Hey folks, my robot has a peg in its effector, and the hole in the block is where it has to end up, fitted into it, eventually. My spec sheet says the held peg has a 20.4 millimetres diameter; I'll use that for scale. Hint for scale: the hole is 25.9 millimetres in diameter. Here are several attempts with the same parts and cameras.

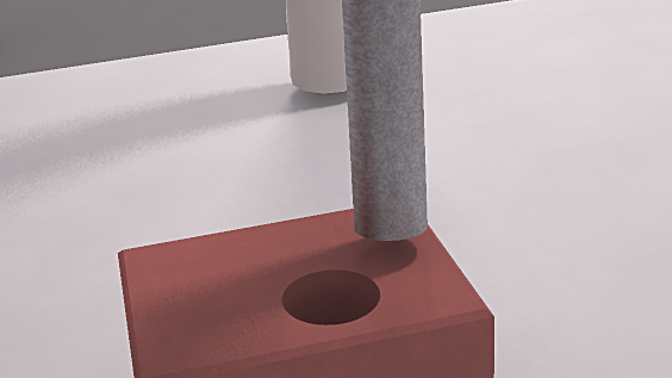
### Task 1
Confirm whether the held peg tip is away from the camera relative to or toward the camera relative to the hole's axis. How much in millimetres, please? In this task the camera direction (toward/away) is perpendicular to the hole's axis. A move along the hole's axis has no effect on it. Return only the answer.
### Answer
Away, 22 mm
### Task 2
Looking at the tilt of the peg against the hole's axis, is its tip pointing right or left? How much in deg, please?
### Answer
0 degrees

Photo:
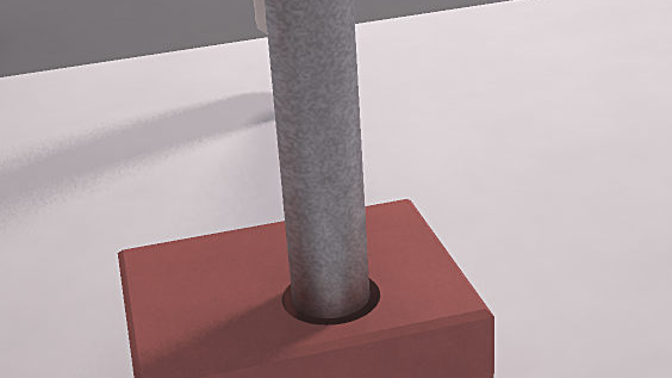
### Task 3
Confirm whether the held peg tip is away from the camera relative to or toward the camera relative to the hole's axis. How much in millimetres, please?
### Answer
0 mm
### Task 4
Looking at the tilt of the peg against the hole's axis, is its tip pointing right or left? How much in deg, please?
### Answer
0 degrees

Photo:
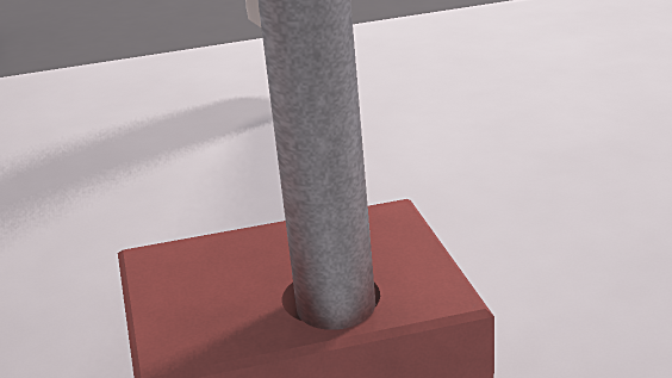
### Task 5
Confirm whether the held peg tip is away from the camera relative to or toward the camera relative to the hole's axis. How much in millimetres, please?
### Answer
Toward, 5 mm
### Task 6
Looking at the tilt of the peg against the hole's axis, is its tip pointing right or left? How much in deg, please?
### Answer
Right, 1 degree

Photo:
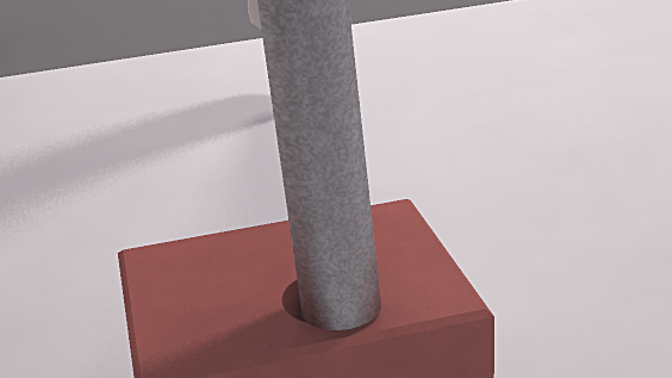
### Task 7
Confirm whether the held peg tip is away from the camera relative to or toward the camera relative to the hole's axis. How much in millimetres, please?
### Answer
Toward, 7 mm
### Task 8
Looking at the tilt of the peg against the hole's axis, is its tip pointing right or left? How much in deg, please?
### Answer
Right, 3 degrees

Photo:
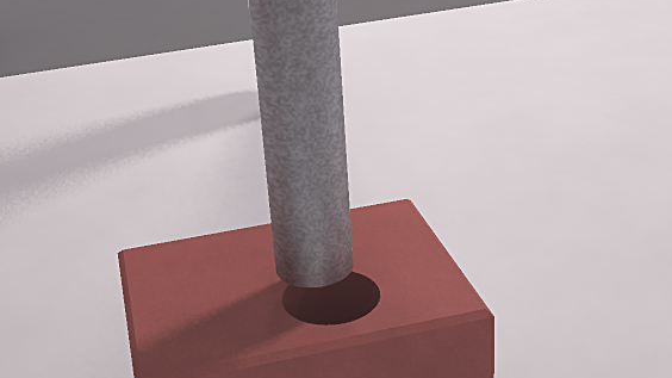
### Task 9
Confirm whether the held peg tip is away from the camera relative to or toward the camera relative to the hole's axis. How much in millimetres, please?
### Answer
Away, 4 mm
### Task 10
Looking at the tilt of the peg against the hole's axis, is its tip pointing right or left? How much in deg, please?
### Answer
0 degrees
